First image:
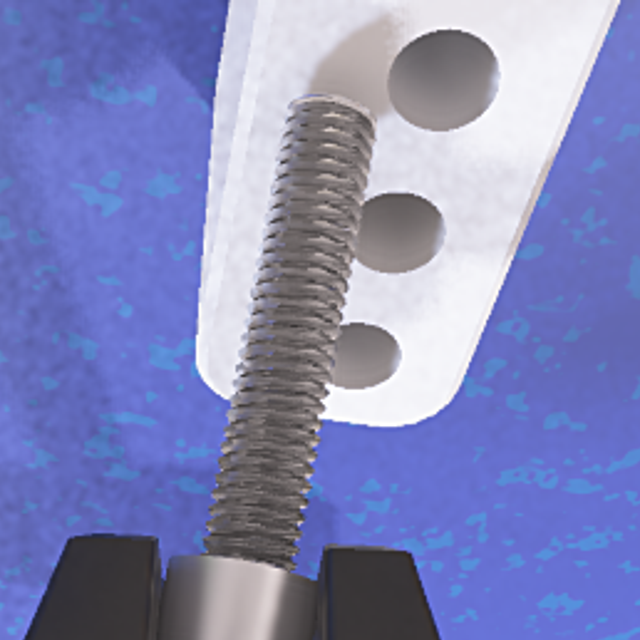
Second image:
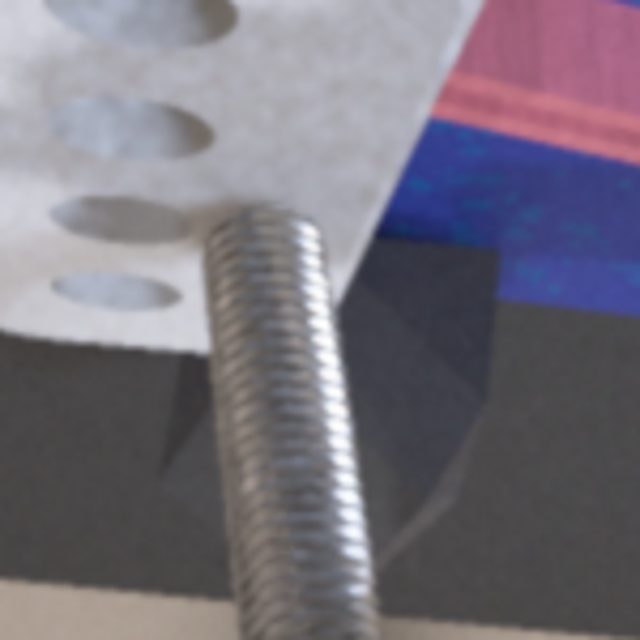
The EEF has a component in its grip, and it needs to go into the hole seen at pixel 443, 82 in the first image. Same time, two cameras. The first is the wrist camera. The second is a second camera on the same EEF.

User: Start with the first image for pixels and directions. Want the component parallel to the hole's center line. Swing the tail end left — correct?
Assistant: No
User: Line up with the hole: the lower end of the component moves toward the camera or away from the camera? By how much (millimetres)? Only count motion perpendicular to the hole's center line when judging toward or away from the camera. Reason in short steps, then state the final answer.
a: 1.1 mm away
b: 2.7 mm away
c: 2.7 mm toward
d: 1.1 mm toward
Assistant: The first image: tip at (332, 117), hole at (443, 82)
The second image: tip at (262, 246), hole at (123, 221)
Let g be the gap along the axis, d the offset away from the first image's camera, and s the offset to the right in the first image
s ≈ -9.3 mm
In the first image it looks 1.4 mm out along the axis: 0.54 g + 0.84 d + 0.06 s = 1.4
In the second image it looks 0.7 mm out along the axis: 0.95 g - 0.3 d + 0.09 s = 0.7
Solving: g = 2.0 mm, d = 1.1 mm
Answer: d
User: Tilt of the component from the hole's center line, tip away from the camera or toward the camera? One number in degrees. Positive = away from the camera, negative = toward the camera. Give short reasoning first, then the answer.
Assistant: If it were straight, the component would be seen about 34° from end-on
It's seen about 62° from end-on
Its tail end leans 62 - 34 = 28° away from the camera, so its tip points toward the camera
Answer: -28
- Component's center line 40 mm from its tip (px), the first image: (243, 585)
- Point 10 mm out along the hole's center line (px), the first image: (451, 155)
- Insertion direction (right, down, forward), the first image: [0.01, -0.81, 0.59]
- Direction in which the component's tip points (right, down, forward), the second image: [-0.13, -0.86, 0.49]
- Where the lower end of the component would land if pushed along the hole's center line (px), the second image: (263, 215)
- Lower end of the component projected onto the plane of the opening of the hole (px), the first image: (332, 103)
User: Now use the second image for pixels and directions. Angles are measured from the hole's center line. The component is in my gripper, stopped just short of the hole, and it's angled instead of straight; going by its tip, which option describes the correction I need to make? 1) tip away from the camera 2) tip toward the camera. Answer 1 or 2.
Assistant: 2
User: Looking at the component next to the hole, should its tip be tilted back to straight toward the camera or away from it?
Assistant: Its tip should be tilted back toward the camera.
